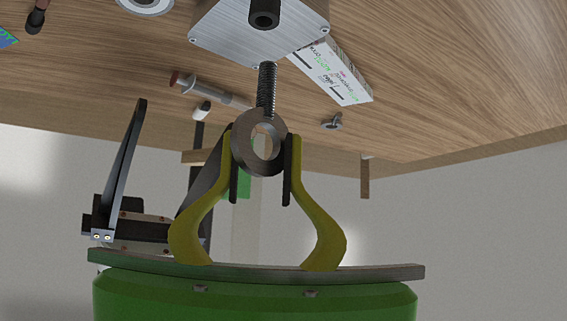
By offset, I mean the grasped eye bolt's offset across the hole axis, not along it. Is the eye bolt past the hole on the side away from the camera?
No

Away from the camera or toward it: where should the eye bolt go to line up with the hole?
Away from it

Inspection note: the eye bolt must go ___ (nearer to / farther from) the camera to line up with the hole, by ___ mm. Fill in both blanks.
Farther from, 2.5 mm

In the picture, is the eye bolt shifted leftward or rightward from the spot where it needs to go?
It's shifted rightward.

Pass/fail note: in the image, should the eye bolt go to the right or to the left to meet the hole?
To the left

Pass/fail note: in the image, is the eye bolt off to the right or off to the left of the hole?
Off to the right
